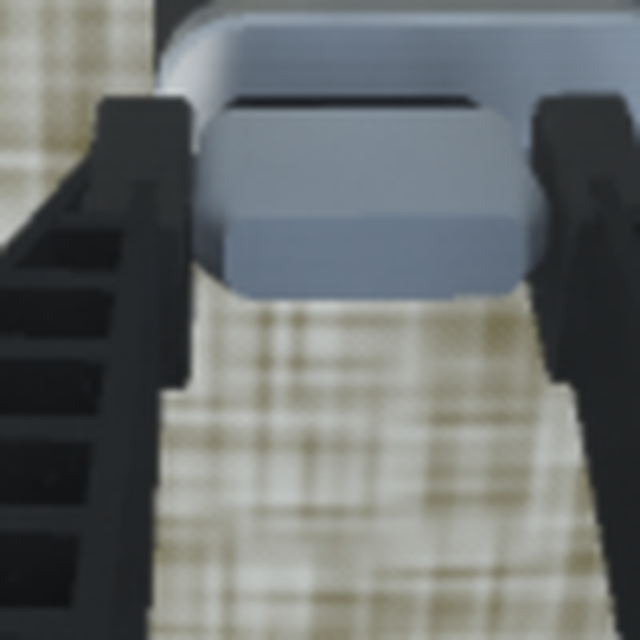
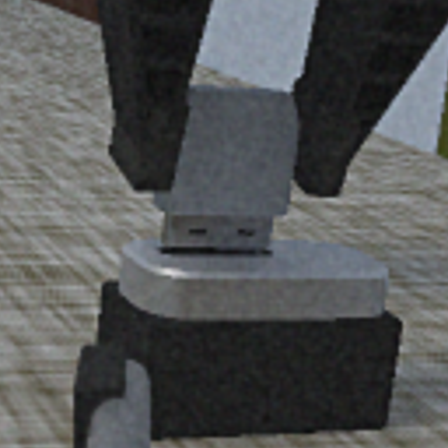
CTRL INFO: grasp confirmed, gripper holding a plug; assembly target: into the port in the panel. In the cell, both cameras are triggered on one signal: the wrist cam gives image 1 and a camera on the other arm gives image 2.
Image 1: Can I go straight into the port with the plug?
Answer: Yes. It's lined up and straight, so push it straight in.
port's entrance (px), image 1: (350, 124)
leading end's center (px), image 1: (350, 127)
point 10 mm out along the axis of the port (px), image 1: (356, 156)
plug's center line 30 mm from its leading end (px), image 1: (372, 236)
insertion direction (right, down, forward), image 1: [0.00, -0.20, 0.98]
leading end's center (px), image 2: (215, 246)
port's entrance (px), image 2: (215, 251)
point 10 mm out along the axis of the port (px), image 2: (221, 207)
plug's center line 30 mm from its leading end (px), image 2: (232, 111)
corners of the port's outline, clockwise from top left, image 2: (156, 248), (264, 249), (274, 255), (165, 254)
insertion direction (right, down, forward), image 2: [-0.10, 0.96, 0.26]
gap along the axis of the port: 1.2 mm
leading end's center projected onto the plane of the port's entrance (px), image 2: (215, 251)
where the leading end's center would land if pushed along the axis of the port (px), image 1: (349, 123)
